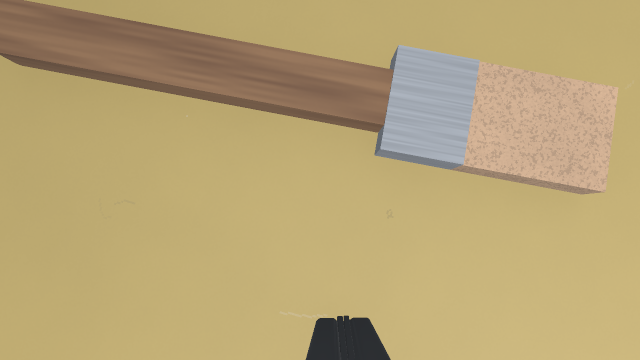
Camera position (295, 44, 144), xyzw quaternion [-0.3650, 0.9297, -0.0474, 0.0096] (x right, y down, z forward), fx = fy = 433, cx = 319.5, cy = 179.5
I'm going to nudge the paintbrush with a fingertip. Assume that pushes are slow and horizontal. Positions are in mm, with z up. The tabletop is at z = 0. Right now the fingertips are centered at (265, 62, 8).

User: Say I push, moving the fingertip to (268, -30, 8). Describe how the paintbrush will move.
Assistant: It slides, and turns counterclockwise by about 15° (seen from above).
